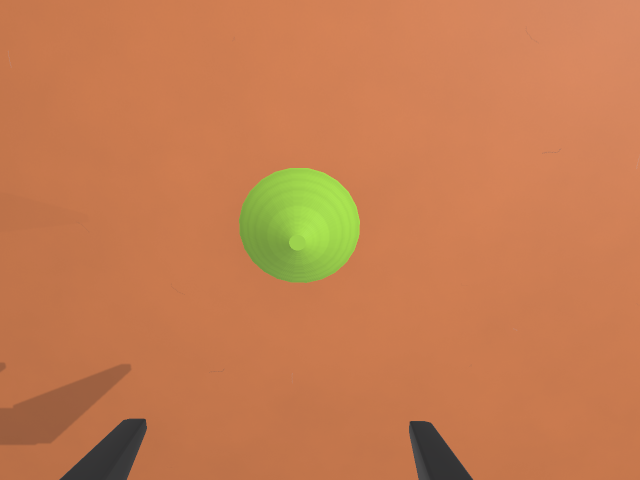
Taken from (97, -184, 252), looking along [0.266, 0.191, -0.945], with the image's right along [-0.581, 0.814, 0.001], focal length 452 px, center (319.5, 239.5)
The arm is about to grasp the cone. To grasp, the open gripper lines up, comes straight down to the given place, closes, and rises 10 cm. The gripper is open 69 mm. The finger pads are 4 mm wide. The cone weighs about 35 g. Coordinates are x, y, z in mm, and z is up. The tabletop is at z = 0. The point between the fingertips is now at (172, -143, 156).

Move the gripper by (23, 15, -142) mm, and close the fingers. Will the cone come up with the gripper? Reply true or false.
false

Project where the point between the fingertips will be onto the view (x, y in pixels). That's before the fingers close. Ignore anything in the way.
(298, 287)

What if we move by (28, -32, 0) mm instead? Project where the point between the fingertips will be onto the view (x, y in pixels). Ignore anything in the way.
(119, 438)
